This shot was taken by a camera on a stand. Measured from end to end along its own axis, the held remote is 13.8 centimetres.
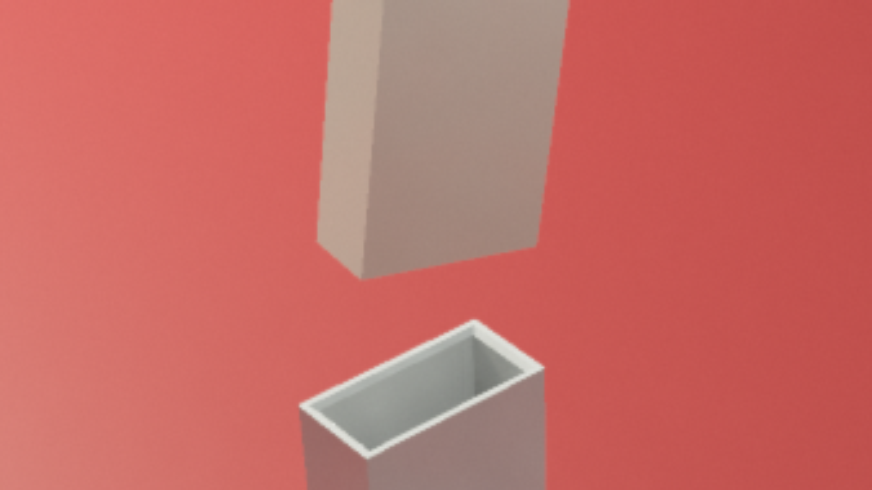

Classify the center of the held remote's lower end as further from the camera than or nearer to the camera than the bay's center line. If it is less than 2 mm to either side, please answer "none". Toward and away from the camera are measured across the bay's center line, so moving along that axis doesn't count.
none

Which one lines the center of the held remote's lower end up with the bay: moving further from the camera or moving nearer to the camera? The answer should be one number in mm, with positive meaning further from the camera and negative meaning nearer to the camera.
0.9

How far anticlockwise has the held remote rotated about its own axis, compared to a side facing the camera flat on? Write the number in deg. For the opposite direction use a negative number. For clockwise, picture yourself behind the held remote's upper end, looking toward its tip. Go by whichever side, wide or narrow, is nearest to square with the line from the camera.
34.6

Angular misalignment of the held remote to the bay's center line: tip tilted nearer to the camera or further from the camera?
Nearer

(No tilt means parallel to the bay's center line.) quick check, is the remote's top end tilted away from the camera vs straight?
yes

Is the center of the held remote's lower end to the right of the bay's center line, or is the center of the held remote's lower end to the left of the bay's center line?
Right

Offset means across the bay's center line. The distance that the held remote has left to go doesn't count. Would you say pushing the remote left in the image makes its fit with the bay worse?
No

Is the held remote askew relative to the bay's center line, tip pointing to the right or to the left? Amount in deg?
Left, 7.9°

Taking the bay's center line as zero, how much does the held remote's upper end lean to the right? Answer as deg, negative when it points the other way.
7.9

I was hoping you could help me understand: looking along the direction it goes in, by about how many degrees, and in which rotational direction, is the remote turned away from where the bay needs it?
6.3° clockwise

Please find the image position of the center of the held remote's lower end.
(428, 244)

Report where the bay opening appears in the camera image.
(422, 386)

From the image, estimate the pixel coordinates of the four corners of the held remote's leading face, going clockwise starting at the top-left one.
(316, 241), (490, 210), (536, 246), (361, 280)

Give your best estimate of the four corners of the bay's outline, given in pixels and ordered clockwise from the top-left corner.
(317, 406), (472, 329), (525, 367), (369, 446)

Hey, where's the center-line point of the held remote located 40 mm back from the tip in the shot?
(450, 18)

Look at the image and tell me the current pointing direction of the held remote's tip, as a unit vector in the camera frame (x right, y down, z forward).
[-0.13, 0.79, 0.59]

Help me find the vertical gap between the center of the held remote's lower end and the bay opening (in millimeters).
30.7 mm

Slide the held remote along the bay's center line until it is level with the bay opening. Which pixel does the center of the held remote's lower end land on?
(435, 388)
